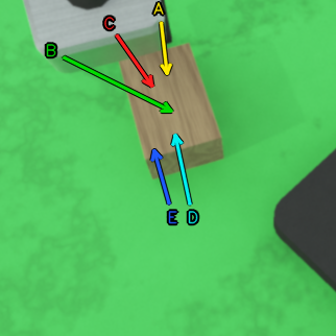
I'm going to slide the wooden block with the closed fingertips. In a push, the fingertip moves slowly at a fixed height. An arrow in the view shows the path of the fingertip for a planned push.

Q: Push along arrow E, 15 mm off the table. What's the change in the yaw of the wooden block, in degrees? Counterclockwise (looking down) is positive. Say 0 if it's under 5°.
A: -6
